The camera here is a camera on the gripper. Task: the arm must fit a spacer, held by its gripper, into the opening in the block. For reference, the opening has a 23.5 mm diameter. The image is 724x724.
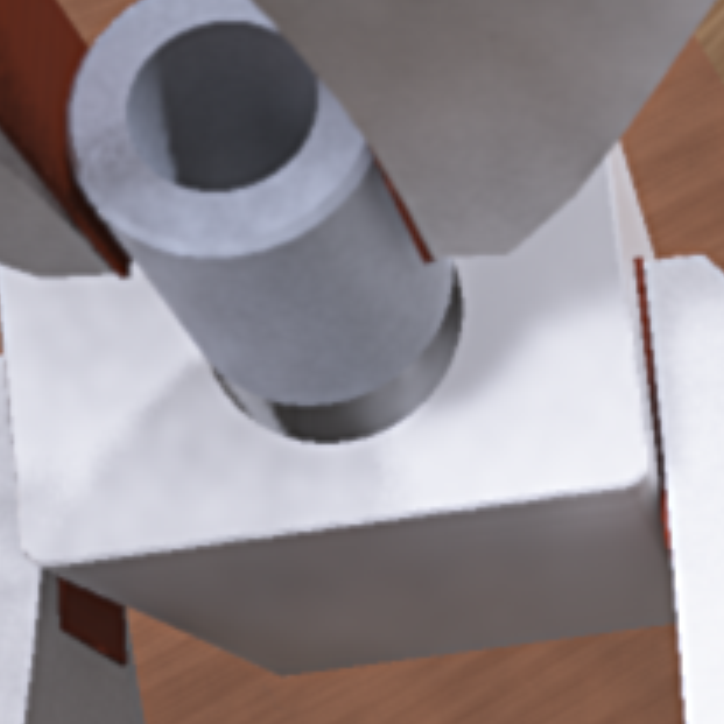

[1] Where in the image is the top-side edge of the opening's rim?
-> (333, 184)

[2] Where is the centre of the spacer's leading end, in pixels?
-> (317, 279)

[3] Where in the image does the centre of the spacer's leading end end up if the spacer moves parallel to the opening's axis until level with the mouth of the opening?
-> (363, 335)

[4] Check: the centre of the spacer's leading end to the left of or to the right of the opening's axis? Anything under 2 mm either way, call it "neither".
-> right

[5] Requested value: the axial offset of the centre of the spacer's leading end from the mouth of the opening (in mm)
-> 13.2

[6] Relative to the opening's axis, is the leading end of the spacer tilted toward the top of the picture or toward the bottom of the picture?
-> down

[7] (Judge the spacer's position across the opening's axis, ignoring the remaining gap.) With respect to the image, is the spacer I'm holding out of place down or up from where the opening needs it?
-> down

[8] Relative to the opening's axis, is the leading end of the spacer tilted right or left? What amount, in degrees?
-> 1.3° left
